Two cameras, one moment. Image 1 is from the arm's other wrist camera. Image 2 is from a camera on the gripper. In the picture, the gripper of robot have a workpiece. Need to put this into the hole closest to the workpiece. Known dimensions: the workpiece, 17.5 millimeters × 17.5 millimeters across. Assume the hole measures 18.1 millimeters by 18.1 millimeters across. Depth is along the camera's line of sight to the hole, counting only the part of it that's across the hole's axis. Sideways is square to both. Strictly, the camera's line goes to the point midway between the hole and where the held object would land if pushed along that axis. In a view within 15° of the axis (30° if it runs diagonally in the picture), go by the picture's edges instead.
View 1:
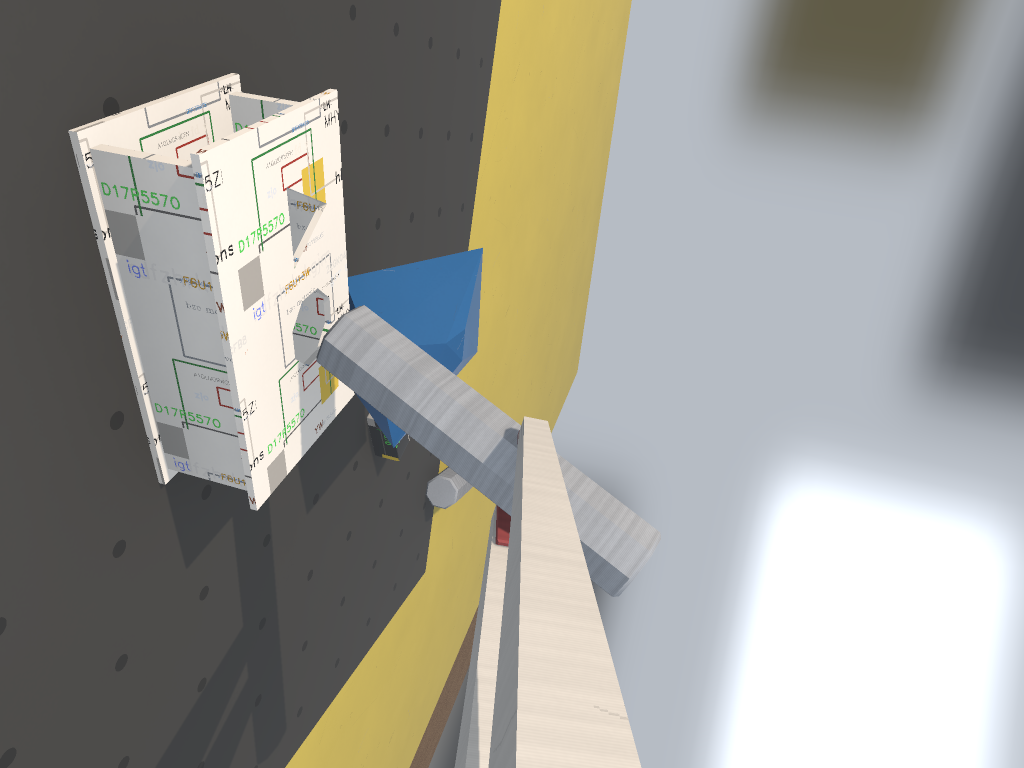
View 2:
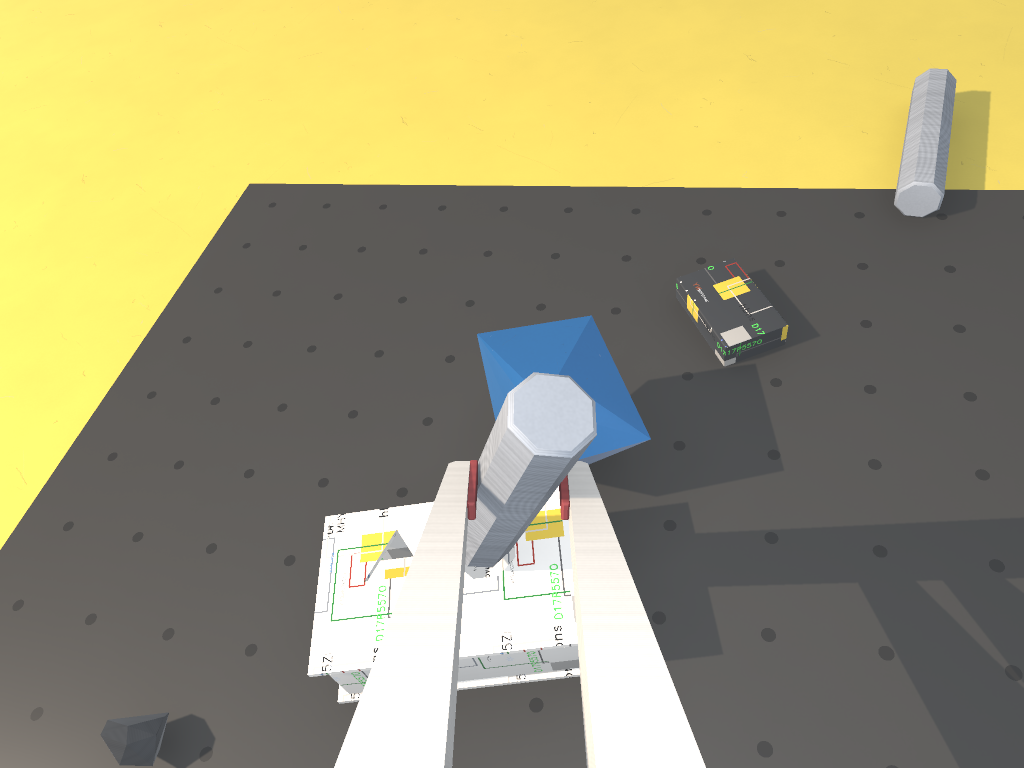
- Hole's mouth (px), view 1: [312, 327]
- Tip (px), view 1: [341, 335]
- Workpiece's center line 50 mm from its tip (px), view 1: [502, 461]
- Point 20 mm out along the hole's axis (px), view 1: [388, 345]
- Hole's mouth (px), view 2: [485, 549]
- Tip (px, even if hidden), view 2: [480, 537]
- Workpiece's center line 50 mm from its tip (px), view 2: [513, 480]
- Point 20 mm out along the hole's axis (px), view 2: [471, 517]
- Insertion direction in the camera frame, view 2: [0.16, 0.62, 0.77]
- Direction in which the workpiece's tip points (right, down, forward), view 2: [-0.20, 0.44, 0.87]
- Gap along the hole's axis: 7.8 mm
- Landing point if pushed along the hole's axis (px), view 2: [485, 550]
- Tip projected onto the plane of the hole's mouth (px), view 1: [312, 328]
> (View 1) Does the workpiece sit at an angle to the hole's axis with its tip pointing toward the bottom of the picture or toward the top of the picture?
Up
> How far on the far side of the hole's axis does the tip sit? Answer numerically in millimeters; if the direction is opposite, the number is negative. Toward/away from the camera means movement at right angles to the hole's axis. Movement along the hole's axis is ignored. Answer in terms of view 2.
-0.2
